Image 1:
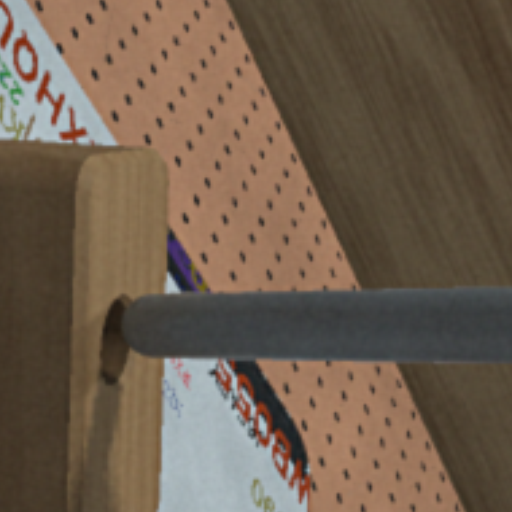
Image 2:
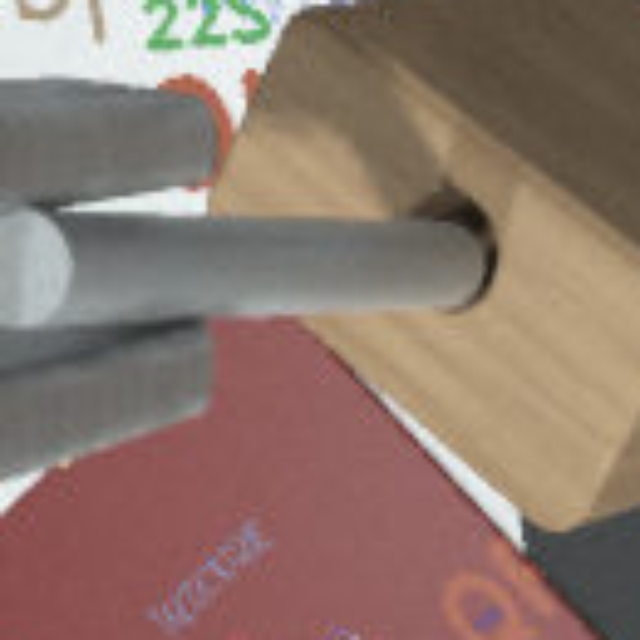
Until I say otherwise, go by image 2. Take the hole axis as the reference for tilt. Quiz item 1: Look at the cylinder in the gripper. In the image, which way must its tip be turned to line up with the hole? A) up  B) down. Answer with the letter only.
A

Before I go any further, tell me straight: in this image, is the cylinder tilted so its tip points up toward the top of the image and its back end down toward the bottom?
No

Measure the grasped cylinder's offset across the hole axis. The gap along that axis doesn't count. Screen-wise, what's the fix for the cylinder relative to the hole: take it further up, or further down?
Take it further up on the screen.

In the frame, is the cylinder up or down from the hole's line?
It's down from the line in the frame.

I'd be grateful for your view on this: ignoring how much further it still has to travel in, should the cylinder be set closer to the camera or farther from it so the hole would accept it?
farther

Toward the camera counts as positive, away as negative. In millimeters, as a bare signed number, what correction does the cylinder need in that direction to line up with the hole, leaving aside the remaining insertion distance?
-1.2

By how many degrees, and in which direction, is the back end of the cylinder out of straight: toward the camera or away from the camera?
16°, toward the camera

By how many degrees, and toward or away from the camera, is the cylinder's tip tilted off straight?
16 degrees, away from the camera.

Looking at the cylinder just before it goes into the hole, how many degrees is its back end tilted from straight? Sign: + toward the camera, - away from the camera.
+16°
